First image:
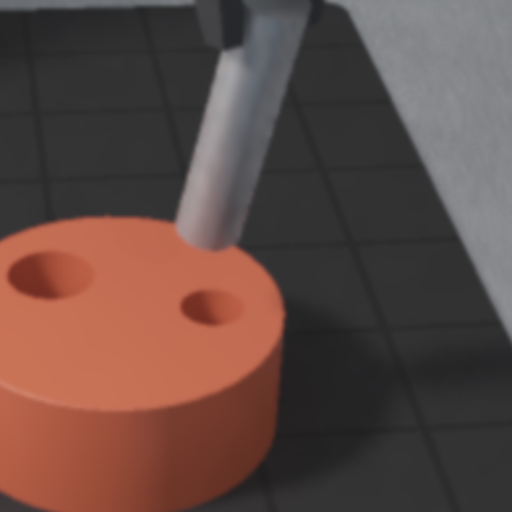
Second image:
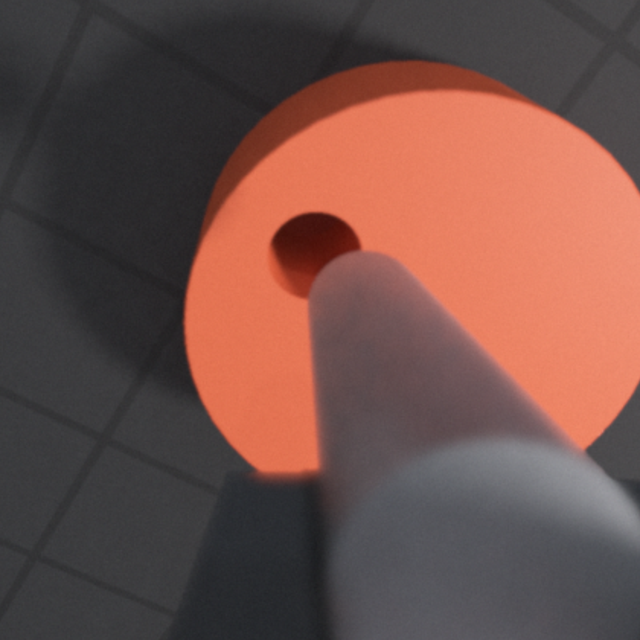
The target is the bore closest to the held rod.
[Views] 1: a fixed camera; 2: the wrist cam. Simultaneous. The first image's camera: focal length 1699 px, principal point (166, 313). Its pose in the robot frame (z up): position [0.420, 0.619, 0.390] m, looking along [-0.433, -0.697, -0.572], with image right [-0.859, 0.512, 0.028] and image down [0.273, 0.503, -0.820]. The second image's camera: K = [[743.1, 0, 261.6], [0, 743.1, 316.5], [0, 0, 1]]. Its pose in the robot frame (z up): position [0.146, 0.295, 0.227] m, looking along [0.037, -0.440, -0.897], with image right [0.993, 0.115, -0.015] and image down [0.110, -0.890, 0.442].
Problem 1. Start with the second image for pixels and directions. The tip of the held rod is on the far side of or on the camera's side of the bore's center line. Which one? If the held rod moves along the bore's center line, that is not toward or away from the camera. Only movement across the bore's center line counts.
camera's side

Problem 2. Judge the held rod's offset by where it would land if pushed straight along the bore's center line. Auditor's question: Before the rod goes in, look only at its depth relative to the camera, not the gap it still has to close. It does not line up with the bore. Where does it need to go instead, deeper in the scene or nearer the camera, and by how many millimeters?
Deeper in the scene, 2.8 mm

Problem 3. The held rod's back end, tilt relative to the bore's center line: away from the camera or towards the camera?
towards

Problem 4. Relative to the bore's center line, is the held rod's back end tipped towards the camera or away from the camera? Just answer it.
towards

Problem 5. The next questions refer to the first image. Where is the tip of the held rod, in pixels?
(207, 229)

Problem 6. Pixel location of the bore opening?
(212, 307)

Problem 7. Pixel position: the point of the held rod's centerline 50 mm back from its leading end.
(243, 106)

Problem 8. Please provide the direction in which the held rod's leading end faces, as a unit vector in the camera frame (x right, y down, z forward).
[-0.19, 0.70, 0.69]

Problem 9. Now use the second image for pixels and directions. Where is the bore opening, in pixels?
(314, 257)

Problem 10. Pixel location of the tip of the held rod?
(364, 307)

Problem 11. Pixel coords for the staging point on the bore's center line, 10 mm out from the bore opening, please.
(317, 274)

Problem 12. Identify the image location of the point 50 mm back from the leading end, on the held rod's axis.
(404, 396)

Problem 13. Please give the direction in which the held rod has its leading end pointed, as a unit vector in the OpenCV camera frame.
[0.05, -0.22, 0.98]

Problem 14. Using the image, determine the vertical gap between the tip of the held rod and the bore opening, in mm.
35.4 mm

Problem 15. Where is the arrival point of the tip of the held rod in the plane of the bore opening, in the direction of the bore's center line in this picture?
(347, 238)

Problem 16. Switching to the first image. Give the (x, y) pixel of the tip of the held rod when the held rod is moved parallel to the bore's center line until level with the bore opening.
(203, 320)

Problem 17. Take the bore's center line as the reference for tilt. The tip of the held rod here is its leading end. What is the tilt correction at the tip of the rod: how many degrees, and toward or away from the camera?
9° toward the camera

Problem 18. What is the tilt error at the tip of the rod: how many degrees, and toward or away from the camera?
9° away from the camera
